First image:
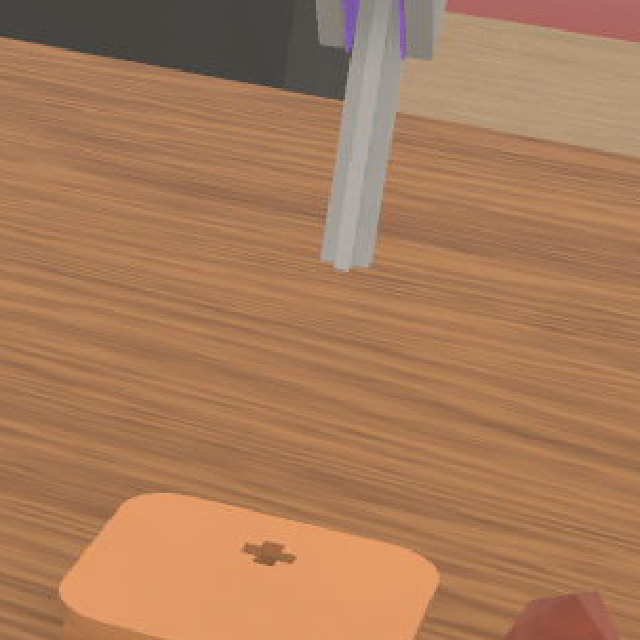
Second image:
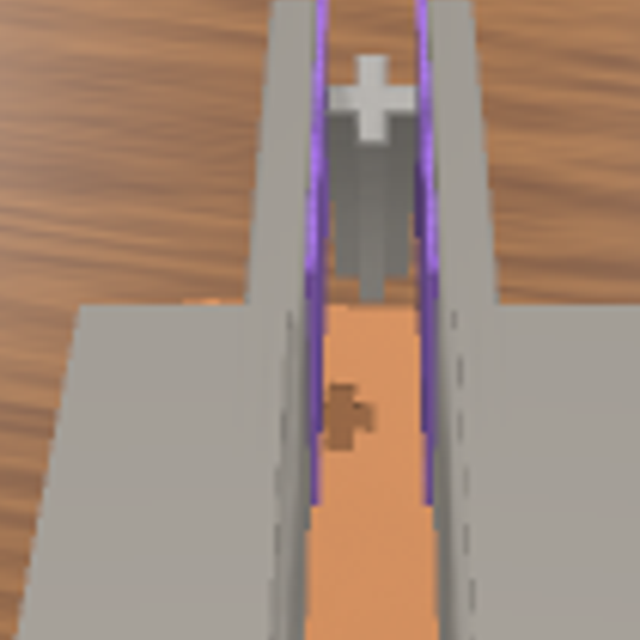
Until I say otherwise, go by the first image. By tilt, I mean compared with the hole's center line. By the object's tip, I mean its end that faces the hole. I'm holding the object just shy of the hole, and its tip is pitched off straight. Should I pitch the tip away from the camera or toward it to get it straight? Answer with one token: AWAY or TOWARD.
TOWARD
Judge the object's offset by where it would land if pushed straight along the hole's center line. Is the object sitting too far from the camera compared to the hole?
Yes
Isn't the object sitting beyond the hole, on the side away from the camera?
Yes
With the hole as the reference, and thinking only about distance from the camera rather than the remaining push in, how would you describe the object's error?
Further from the camera than the target
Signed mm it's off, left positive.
-4.9 mm
